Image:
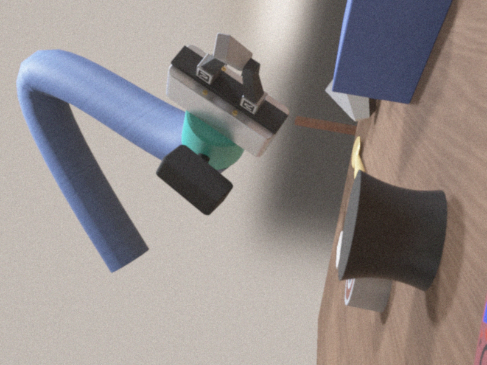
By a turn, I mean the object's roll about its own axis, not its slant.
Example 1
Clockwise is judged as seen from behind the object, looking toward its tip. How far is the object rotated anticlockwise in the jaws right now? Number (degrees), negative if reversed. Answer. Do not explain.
-22.5
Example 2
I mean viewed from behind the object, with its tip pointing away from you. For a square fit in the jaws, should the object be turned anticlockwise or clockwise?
anticlockwise
